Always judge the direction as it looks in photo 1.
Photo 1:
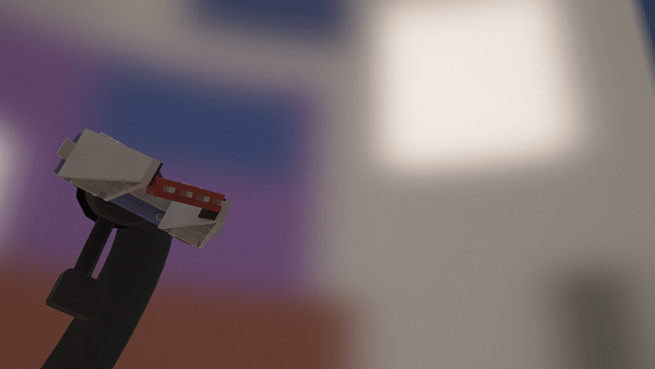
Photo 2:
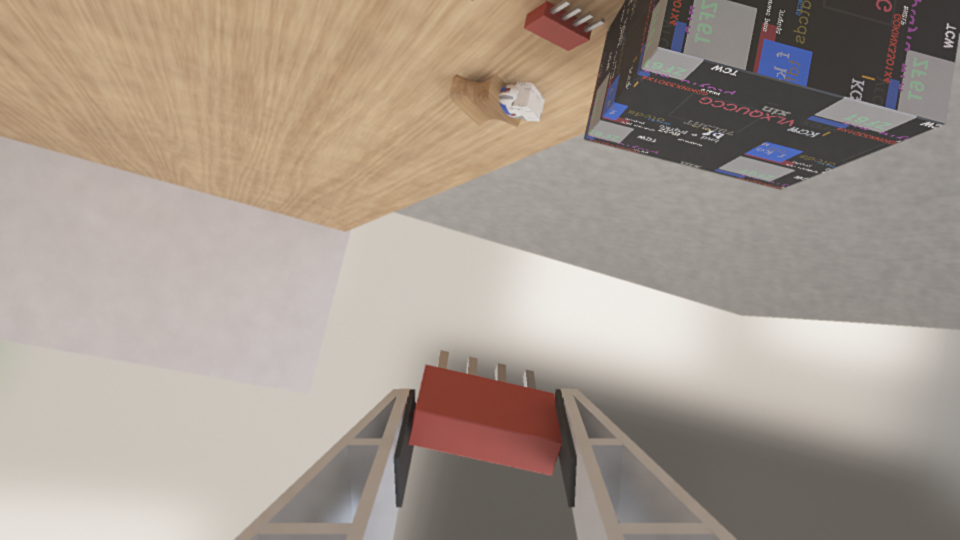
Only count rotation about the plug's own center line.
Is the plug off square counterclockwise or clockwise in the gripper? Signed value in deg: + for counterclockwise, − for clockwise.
14
